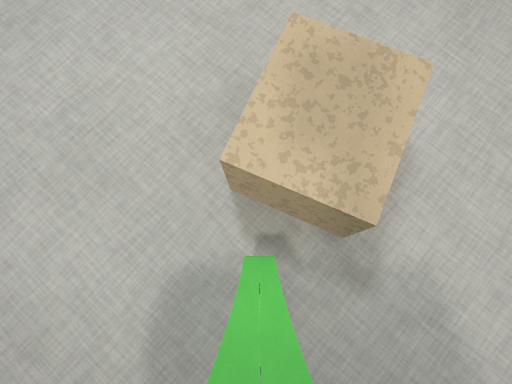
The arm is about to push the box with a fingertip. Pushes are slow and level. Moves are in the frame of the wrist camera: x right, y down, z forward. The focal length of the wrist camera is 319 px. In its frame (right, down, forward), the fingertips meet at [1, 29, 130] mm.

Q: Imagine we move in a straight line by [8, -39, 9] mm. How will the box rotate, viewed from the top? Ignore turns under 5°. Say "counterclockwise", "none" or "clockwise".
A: clockwise
